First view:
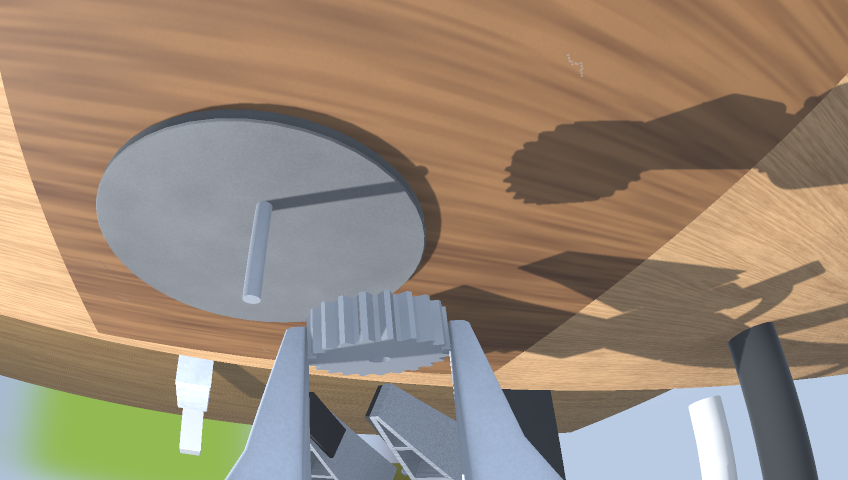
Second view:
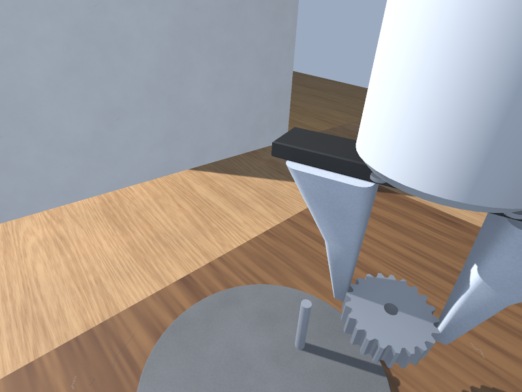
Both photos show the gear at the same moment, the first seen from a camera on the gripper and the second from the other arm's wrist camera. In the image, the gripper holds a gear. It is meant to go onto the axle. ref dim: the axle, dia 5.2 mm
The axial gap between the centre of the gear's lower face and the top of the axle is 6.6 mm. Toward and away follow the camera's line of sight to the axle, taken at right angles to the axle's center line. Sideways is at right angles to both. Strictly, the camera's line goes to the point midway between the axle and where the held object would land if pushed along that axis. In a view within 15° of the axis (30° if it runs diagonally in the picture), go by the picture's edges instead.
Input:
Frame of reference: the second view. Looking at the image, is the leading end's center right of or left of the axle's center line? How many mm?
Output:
34.6 mm right
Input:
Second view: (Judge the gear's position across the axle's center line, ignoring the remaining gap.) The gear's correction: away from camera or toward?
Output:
Away from the camera.
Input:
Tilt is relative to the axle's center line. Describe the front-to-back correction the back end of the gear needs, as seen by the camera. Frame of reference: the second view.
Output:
Leaning away from the camera
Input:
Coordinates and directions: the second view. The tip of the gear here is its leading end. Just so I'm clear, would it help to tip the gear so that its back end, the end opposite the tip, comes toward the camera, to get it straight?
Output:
No
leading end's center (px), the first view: (376, 317)
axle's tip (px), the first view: (251, 299)
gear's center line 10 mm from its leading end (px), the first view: (379, 354)
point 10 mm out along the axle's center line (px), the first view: (247, 332)
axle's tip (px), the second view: (306, 303)
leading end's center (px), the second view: (383, 324)
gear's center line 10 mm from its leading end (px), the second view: (390, 311)
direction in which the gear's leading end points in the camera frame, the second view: [-0.02, 0.79, 0.61]
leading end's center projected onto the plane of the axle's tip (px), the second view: (380, 333)
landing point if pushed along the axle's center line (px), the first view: (375, 295)
